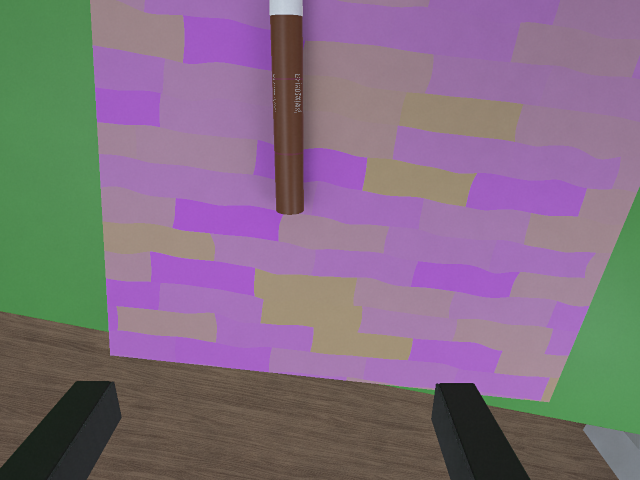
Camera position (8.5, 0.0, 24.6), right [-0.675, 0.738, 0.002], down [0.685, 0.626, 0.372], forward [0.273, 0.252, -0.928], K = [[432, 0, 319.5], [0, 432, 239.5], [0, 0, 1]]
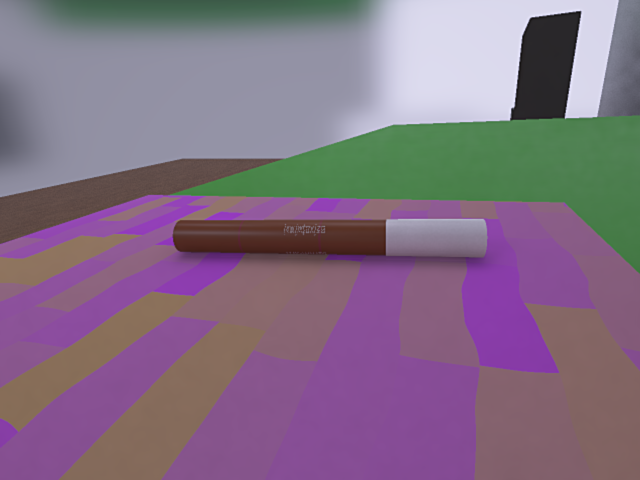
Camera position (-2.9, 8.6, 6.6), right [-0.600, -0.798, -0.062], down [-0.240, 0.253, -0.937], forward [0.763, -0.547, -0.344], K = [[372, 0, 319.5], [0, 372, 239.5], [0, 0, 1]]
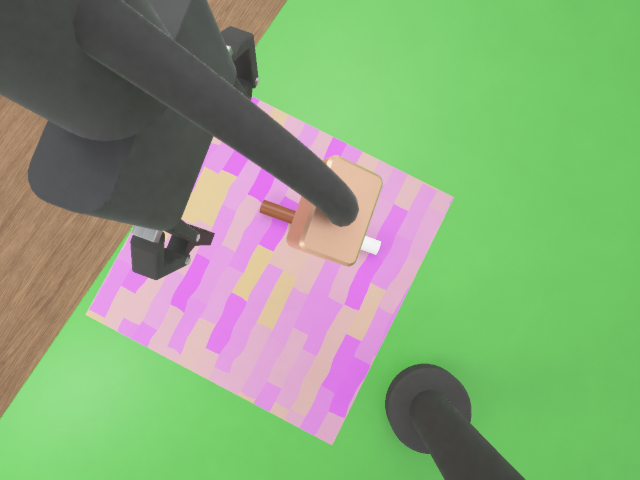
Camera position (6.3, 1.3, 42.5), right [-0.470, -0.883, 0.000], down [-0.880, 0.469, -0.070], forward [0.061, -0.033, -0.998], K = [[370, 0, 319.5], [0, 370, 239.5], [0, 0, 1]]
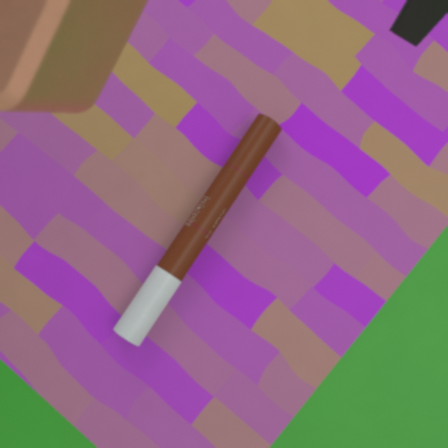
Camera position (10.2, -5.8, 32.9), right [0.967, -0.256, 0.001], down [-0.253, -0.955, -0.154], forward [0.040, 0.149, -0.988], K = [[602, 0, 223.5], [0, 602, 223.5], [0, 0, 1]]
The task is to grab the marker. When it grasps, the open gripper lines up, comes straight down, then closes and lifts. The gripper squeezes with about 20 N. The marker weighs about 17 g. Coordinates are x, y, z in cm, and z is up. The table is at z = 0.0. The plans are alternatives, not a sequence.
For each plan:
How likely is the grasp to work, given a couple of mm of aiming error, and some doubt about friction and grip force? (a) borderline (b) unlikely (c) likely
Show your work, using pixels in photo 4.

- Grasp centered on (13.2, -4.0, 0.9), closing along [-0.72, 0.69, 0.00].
Open fingertips: (206, 235) and (334, 305)
Their height above the table: 0.9 cm
Way in: a finger hits the marker at (191, 236).
Answer: b

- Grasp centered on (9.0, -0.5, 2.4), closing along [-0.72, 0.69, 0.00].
Open fingertips: (111, 187) and (241, 259)
Their height above the table: 2.4 cm
Way in: clear.
Between the pads: nothing. They close 0.8 cm short of it.
Answer: b

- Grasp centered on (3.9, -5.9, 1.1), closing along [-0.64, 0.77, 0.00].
Open fingertips: (49, 308) and (168, 396)
Their height above the table: 1.1 cm
Way in: clear.
Between the pads: nothing. They close 0.5 cm to the side of it.
Answer: b
